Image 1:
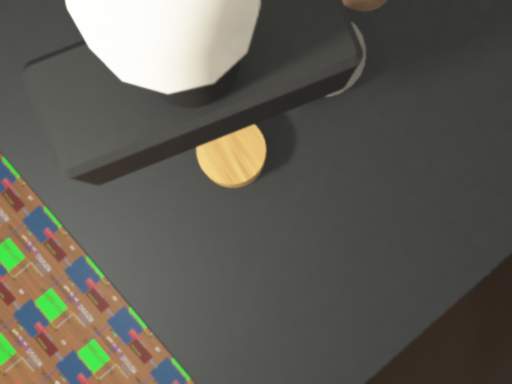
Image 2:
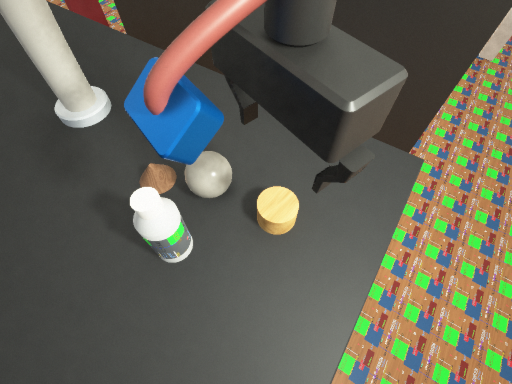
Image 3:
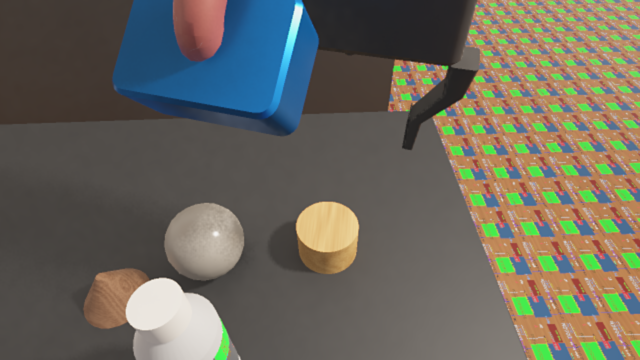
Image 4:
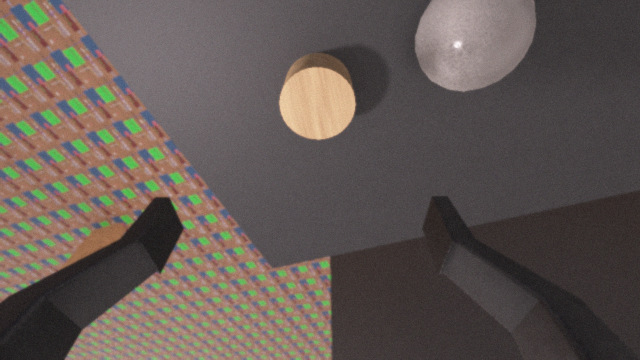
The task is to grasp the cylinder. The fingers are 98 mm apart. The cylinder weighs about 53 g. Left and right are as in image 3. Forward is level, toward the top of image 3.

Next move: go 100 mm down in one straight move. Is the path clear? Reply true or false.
true
